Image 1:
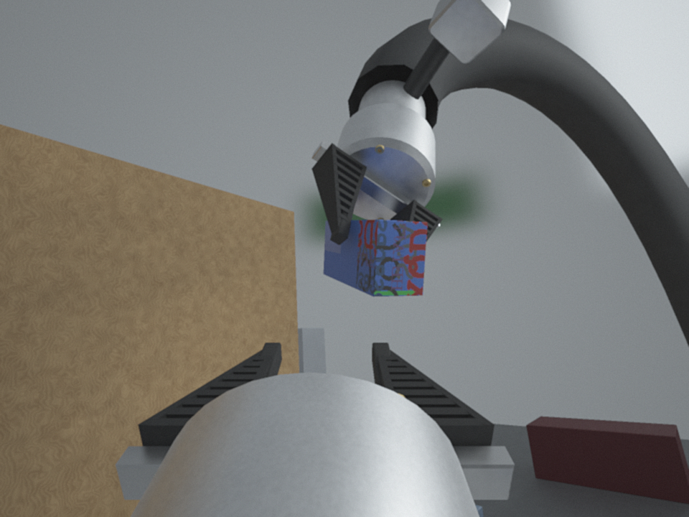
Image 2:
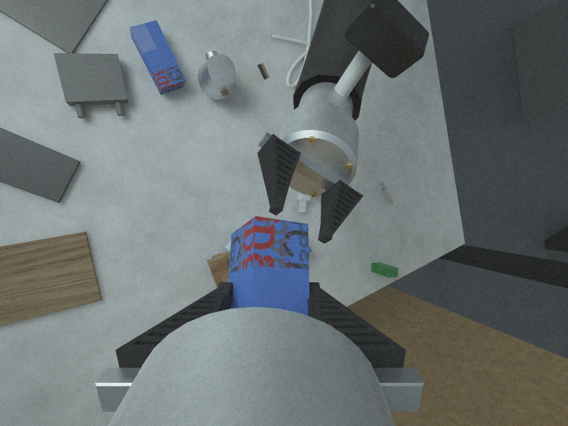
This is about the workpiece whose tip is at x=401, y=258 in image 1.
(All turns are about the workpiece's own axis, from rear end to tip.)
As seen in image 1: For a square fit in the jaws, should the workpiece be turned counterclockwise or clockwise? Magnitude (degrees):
26° clockwise
